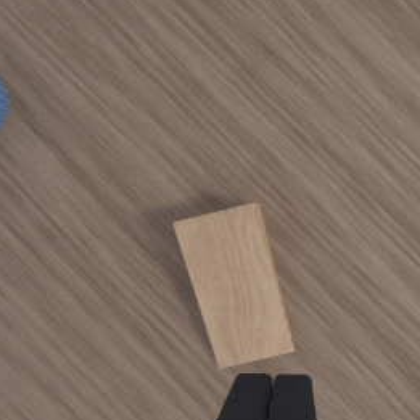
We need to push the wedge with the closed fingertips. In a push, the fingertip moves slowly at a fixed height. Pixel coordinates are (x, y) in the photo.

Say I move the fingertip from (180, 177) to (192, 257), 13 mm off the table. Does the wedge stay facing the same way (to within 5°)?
No
